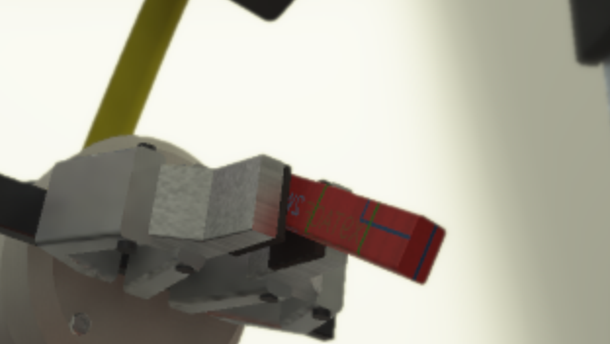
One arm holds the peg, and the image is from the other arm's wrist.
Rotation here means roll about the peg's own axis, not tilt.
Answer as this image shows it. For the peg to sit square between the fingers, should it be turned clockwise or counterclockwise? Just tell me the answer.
counterclockwise

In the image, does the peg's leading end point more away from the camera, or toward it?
toward

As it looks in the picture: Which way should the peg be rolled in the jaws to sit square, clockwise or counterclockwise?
counterclockwise
